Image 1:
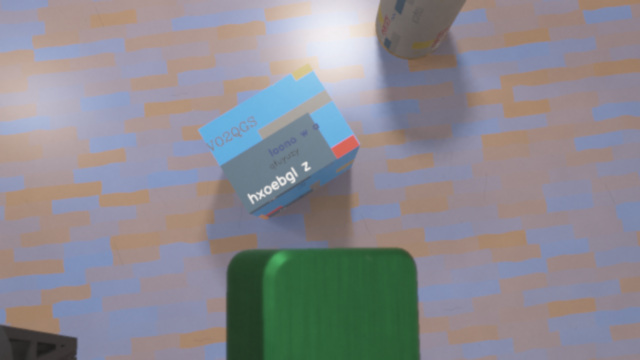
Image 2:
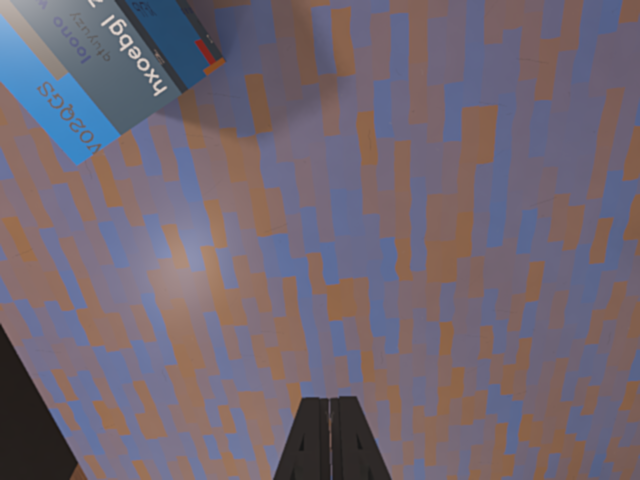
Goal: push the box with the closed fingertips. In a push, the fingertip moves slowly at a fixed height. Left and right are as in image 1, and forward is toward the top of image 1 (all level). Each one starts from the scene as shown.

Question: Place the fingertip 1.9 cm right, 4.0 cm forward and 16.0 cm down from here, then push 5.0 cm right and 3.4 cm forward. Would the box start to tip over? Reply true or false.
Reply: false

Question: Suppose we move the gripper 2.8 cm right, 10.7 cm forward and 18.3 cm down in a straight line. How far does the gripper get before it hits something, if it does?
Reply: About 16.0 cm
